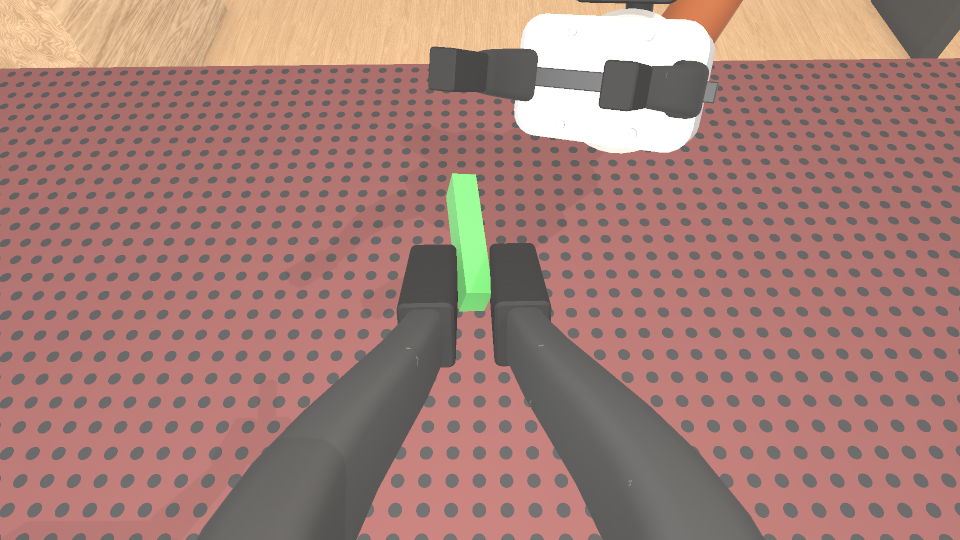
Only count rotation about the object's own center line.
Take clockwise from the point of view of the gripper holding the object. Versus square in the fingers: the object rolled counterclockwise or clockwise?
clockwise

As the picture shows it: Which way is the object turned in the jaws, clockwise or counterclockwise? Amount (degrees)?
clockwise, 12 degrees

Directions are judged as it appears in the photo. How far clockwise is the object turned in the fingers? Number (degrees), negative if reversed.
12
